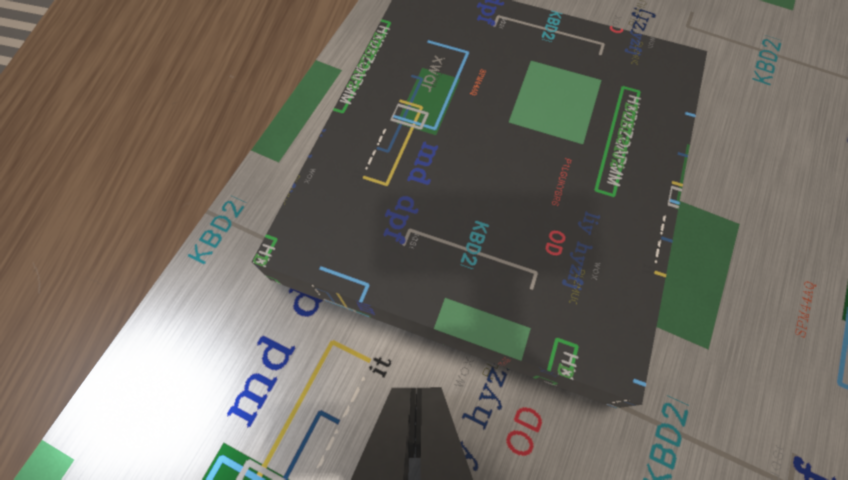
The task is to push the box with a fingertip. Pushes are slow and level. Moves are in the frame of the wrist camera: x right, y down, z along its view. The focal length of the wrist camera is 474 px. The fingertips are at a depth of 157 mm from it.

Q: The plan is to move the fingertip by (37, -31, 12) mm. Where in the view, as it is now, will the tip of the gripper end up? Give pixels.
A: (520, 296)

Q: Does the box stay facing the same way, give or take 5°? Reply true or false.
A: false
